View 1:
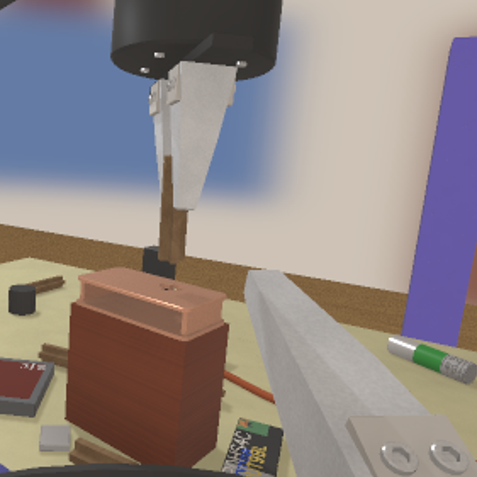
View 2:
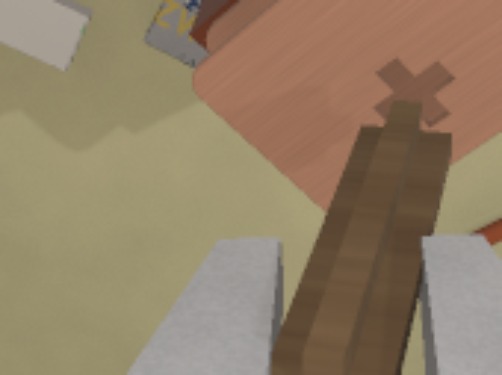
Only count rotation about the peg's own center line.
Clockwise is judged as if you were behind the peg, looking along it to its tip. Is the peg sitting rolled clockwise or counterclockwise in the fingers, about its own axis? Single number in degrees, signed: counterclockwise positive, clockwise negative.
-1

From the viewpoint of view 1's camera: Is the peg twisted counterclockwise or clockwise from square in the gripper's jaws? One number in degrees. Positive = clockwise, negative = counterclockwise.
1

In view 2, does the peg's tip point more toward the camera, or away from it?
Away
